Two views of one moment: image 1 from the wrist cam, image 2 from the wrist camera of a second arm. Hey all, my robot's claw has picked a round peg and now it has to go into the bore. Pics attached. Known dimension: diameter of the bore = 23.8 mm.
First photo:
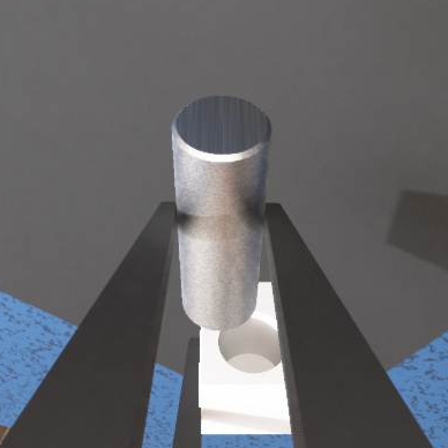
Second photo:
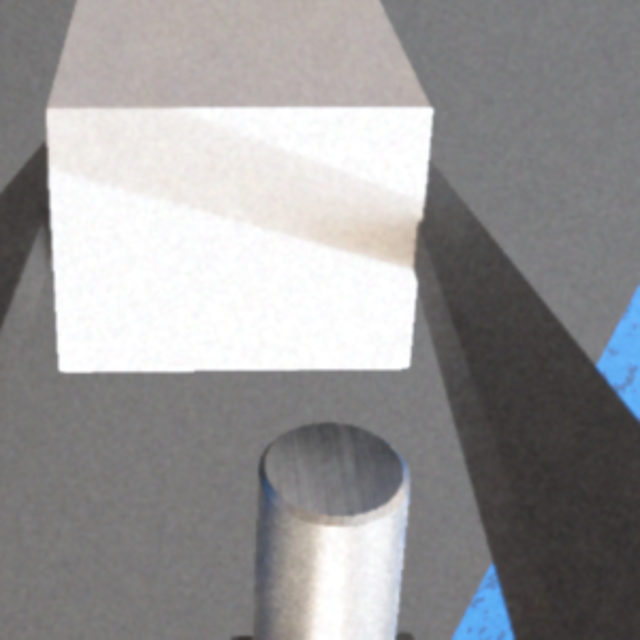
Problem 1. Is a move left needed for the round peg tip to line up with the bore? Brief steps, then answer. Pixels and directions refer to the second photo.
Tip at [334, 467], bore at [261, 300]
Gap along the axis ≈ 27.9 mm
Pushed straight in, it lands at [344, 308]
Its miss has a component of 83.3 px right
Scale that way ≈ 7.11 px/mm
Offset = 83.3 / 7.11 = 11.7 mm
Answer: yes
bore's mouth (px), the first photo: [252, 341]
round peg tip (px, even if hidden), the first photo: [219, 300]
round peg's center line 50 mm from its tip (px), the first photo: [221, 186]
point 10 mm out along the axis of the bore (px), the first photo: [254, 325]
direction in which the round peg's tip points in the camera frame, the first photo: [-0.03, 0.70, 0.72]
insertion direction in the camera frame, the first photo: [-0.03, 0.70, 0.72]
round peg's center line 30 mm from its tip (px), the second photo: [324, 615]
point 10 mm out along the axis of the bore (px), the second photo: [259, 359]
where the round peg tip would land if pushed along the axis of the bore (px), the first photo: [219, 346]
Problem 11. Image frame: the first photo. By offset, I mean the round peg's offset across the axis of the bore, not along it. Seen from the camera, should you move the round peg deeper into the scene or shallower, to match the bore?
Deeper
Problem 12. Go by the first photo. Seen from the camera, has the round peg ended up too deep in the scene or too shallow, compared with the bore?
Too shallow
